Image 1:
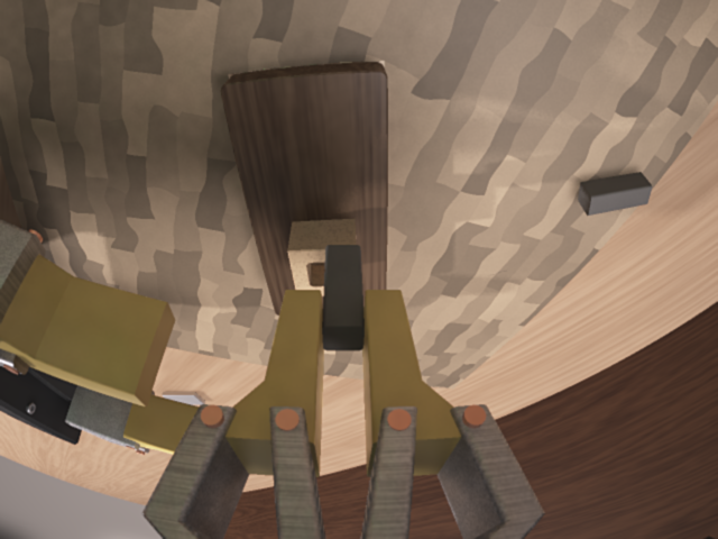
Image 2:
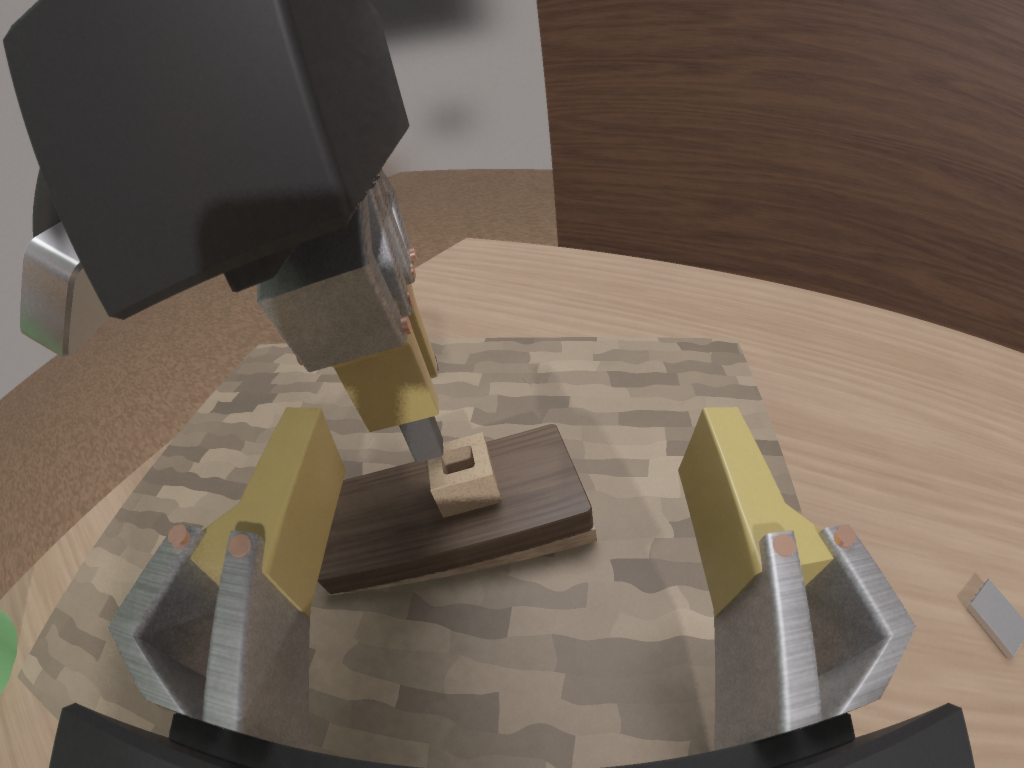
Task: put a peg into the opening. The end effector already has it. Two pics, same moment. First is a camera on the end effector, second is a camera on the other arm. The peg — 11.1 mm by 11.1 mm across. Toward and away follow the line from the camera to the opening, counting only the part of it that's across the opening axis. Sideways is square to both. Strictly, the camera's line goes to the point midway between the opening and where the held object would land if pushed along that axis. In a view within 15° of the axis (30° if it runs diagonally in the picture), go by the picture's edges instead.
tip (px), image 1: (343, 257)
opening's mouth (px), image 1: (324, 274)
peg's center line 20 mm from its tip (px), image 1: (343, 304)
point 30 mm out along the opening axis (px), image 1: (321, 346)
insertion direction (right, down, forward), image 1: [0.00, -0.69, 0.72]
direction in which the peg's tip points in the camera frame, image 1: [0.00, -0.69, 0.72]
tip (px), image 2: (428, 448)
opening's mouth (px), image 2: (457, 459)
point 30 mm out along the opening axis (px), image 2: (434, 396)
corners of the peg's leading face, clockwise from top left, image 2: (414, 442), (442, 435), (443, 456), (414, 462)
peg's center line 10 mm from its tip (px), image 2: (420, 429)
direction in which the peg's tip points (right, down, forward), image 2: [0.18, 0.78, 0.60]
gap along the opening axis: 2.5 mm
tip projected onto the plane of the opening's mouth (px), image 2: (430, 453)
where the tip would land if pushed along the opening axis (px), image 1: (343, 252)
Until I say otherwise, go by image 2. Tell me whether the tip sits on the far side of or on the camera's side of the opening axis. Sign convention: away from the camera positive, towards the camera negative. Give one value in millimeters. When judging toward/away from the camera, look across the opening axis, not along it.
8.4
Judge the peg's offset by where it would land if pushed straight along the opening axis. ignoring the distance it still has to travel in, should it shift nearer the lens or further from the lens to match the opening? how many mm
nearer the lens, 8.4 mm
